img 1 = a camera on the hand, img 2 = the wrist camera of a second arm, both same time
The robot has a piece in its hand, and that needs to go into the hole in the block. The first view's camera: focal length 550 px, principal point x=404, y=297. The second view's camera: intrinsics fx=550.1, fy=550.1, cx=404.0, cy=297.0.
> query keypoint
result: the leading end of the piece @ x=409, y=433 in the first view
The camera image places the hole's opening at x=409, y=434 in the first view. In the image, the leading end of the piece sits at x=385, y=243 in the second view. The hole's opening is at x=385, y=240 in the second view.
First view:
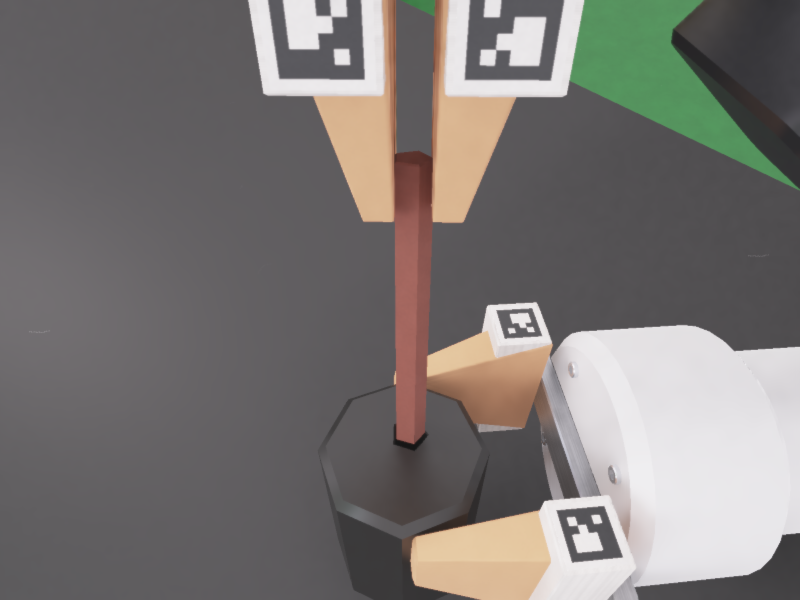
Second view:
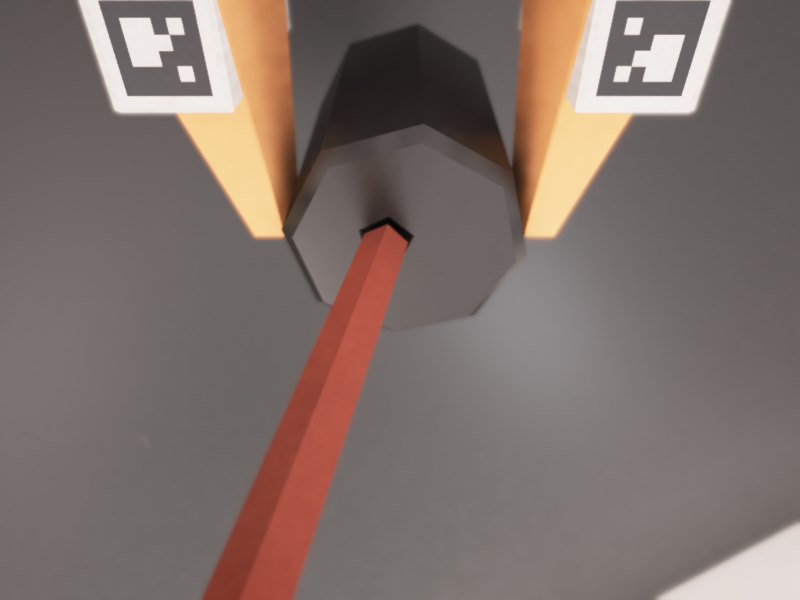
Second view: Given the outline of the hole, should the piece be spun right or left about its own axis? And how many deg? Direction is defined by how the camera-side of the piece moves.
0°
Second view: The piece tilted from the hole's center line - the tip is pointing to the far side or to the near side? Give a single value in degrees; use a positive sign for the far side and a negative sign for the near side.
1
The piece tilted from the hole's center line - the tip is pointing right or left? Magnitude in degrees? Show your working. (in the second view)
Tip at x=385, y=243
50 mm back along its center line: x=301, y=463
If it were straight, that would be at x=373, y=475
The difference has a component of 72.4 px left
At about 8.22 px/mm, that's 72.4 / 8.22 = 8.8 mm
Its rear end leans asin(8.8 / 50) = 10° that way, so its tip points right
Answer: right, 10°
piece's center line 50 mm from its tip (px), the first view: x=411, y=289
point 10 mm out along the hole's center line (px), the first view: x=409, y=415
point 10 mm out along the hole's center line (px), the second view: x=384, y=272
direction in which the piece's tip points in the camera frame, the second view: [0.18, -0.61, 0.77]
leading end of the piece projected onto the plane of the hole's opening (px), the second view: x=385, y=240
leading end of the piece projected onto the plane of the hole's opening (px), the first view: x=409, y=434
